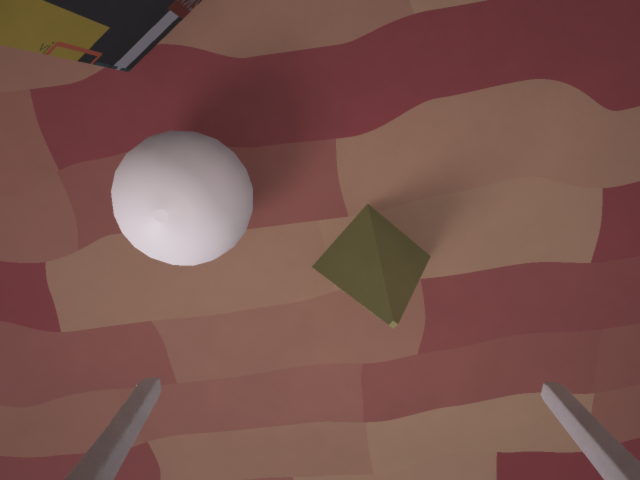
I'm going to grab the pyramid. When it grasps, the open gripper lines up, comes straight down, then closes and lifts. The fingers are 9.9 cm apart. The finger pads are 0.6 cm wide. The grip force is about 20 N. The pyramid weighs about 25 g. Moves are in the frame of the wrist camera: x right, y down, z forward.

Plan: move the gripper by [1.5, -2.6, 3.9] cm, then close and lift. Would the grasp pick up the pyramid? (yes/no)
no
